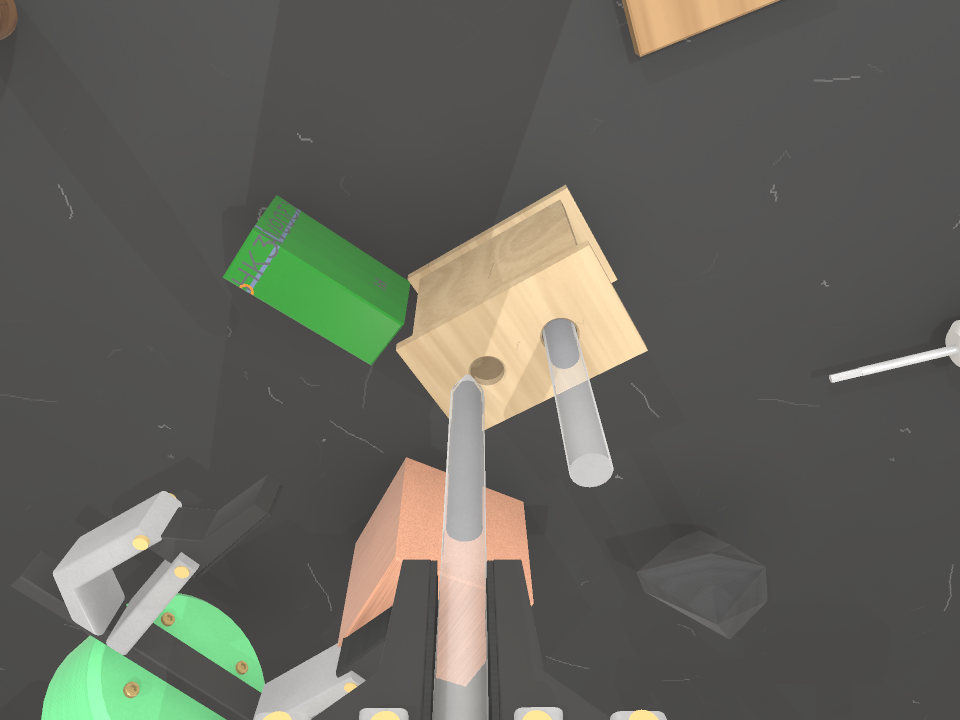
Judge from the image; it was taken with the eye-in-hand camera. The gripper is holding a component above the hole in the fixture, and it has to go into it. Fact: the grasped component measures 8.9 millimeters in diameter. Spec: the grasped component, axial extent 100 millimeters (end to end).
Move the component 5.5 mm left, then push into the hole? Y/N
No. That move goes the wrong way. Move the component 5.5 mm right. Then guide it straight in.
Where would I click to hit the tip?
x=467, y=377
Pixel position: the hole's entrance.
x=487, y=372
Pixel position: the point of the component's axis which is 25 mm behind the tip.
x=466, y=434
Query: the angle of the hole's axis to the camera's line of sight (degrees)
33
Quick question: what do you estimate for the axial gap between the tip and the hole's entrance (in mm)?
2.8
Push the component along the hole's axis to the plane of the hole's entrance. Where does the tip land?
x=467, y=372
